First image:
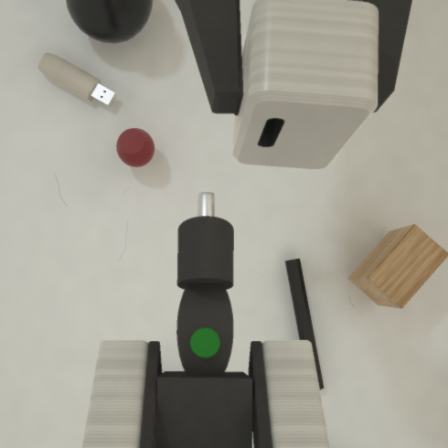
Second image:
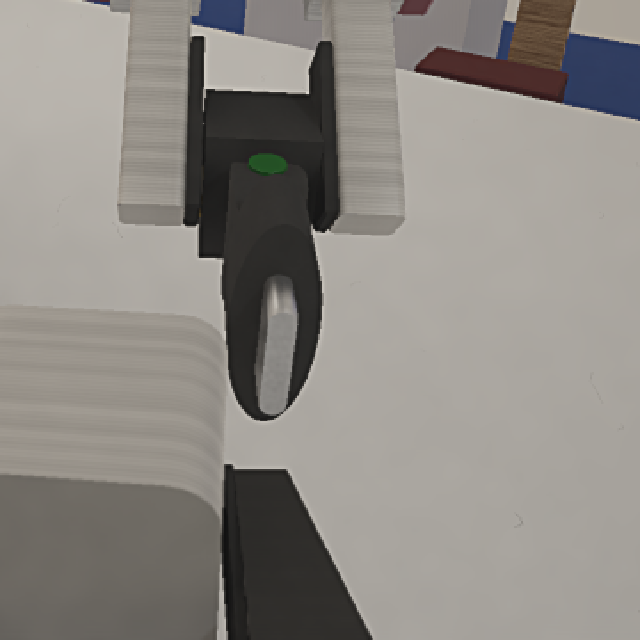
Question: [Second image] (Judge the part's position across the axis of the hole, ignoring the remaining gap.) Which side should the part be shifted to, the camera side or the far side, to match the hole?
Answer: The camera side, 3.5 mm.
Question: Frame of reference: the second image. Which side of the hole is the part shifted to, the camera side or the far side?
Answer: The far side, 3.5 mm.
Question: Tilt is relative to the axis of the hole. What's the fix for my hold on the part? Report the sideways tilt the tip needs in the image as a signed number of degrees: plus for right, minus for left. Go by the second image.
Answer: -3°
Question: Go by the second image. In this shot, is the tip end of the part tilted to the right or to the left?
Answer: It's tilted to the right.
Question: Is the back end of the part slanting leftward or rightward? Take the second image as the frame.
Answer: It slants leftward.
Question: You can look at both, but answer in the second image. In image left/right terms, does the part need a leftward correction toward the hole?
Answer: Yes
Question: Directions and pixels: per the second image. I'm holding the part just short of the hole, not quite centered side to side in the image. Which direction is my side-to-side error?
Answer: Rightward.
